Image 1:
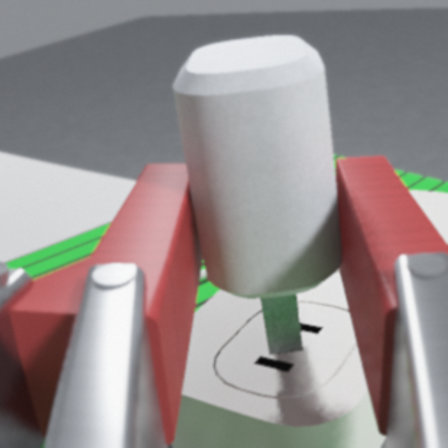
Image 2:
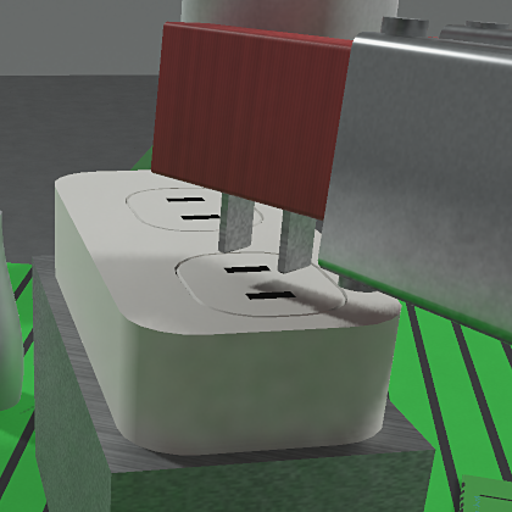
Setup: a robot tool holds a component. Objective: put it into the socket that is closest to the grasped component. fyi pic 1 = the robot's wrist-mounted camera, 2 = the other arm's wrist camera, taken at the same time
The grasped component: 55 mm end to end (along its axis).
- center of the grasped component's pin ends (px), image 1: x=284, y=332
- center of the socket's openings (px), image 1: x=289, y=345
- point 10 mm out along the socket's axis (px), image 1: x=283, y=304
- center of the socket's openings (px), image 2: x=258, y=282
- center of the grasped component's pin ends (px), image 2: x=263, y=259
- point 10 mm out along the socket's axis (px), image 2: x=264, y=221
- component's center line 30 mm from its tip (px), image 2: x=281, y=60
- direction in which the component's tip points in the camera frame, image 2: [-0.01, 0.87, 0.49]
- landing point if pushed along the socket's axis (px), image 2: x=261, y=284
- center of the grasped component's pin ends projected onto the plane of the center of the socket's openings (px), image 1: x=287, y=348
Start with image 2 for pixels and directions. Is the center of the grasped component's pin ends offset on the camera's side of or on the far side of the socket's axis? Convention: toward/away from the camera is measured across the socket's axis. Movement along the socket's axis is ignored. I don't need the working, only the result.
camera's side
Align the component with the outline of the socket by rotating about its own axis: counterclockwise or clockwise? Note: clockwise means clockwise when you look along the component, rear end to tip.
clockwise
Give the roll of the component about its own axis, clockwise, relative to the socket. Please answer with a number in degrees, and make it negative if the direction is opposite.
-31
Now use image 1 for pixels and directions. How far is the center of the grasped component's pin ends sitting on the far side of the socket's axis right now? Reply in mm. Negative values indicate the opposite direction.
-1.0
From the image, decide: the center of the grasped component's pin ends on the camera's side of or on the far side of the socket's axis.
camera's side
